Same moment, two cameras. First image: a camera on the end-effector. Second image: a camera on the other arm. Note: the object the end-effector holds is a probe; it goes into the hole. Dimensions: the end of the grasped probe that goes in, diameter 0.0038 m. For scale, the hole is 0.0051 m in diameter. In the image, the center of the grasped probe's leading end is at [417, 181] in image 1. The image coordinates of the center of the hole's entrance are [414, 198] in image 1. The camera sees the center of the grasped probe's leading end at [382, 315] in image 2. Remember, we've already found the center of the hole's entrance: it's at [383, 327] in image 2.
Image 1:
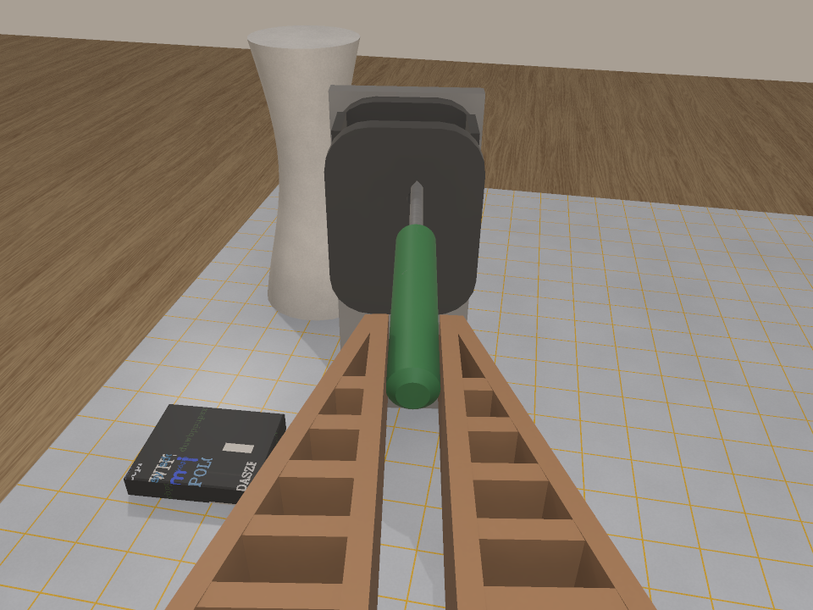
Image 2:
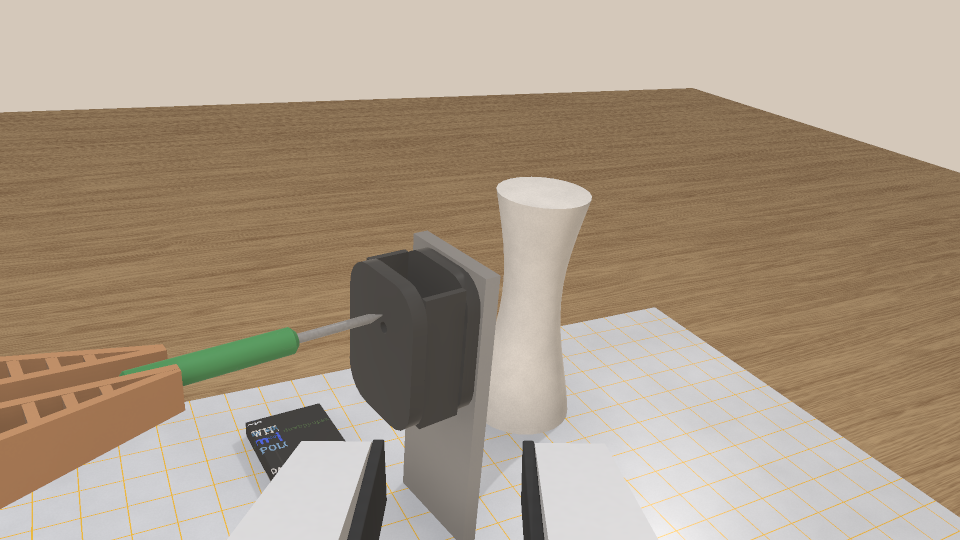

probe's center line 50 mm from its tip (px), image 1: [415, 262]
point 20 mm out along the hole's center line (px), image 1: [414, 226]
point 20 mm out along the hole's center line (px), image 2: [339, 339]
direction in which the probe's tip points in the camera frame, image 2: [0.80, -0.21, 0.56]
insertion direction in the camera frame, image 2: [0.79, -0.20, 0.57]
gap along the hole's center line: 0.12 cm
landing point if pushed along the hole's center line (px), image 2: [384, 314]
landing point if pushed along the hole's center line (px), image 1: [417, 180]

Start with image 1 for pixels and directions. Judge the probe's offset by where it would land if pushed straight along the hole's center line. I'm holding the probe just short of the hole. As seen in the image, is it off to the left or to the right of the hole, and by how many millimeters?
To the right, 0.7 mm

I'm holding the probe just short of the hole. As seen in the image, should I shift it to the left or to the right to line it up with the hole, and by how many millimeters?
To the left, 0.7 mm

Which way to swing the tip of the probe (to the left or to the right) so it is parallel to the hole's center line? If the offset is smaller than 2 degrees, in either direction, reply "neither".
neither

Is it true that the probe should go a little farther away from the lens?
Yes

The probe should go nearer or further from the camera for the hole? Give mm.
Further, 6.3 mm.

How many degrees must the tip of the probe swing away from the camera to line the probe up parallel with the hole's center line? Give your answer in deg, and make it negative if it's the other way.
1

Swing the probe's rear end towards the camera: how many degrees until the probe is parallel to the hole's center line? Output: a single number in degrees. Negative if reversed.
1

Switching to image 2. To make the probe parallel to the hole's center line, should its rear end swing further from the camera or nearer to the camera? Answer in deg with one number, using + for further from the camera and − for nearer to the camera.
-1
